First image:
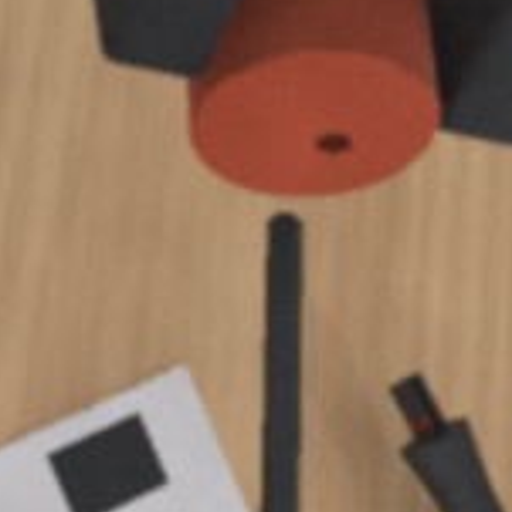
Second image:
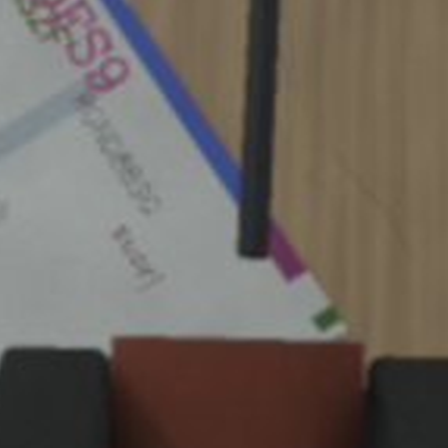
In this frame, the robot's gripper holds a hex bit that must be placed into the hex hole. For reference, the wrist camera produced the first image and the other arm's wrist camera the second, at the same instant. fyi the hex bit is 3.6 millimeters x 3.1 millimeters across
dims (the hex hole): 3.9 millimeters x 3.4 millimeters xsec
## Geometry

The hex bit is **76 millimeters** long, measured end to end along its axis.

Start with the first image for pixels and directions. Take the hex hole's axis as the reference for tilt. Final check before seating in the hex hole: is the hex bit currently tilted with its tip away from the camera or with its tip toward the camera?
It is tilted with its tip 4° toward the camera.
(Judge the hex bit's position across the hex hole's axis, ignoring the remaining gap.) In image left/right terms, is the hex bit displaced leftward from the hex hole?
Yes
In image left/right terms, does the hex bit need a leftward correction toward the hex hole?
No
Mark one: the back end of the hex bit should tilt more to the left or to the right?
right
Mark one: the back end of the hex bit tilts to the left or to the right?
left
